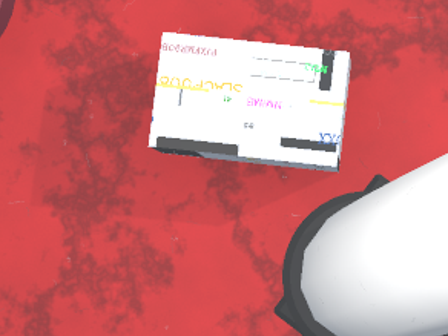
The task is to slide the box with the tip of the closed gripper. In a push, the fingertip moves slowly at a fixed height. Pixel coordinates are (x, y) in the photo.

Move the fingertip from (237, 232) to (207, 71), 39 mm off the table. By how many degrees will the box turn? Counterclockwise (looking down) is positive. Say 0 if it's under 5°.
-42
